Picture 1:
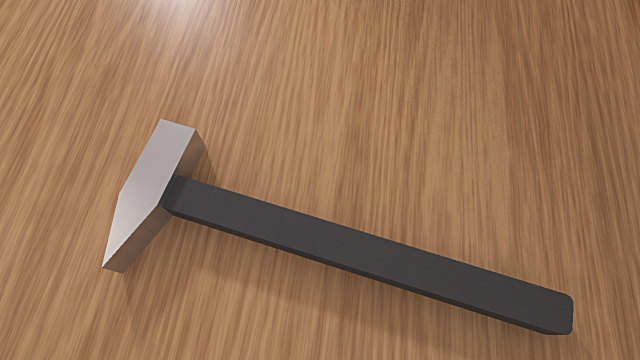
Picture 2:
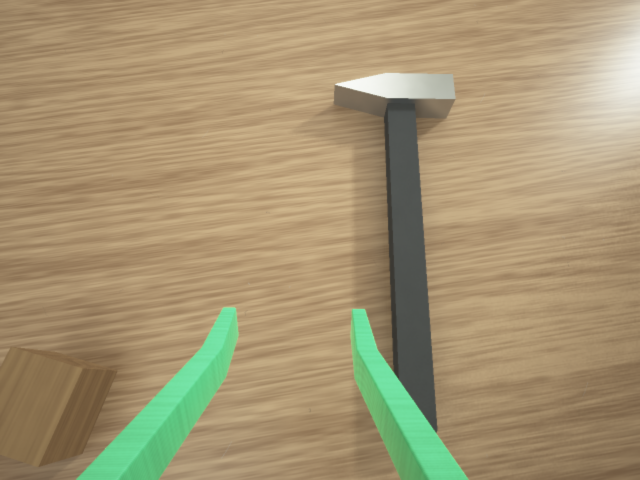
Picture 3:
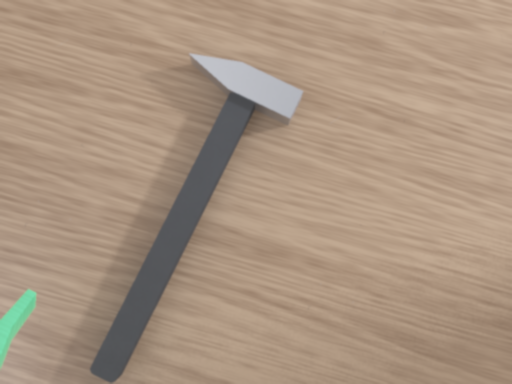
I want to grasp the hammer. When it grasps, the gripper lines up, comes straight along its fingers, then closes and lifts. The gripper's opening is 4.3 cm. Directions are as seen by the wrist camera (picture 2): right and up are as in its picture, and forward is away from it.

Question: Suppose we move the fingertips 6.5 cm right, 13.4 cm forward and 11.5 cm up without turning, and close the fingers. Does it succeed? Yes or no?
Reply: Yes

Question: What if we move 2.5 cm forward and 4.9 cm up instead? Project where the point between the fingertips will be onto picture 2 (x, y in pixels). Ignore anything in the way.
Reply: [297, 200]

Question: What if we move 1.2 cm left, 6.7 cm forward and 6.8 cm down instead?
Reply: [280, 422]
